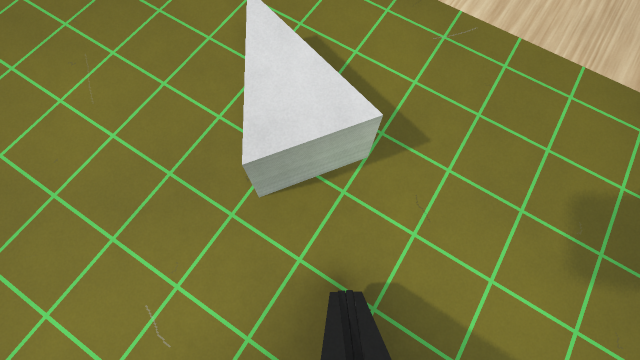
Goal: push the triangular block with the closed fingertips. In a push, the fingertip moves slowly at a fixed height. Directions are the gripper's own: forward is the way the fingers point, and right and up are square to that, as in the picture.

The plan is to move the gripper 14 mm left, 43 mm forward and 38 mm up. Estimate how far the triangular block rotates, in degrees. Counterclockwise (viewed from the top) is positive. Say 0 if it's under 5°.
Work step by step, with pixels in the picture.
The push goes from (344, 301) to (301, 146).
In the picture, it goes mostly up.
The center of mass is at (292, 108).
The push's line passes through the center of mass.
Pushing up, through the center of mass, slides it with almost no turn.
Answer: 0

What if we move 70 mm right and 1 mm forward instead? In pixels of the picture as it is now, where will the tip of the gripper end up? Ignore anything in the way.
(550, 293)

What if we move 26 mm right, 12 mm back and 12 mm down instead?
(427, 357)
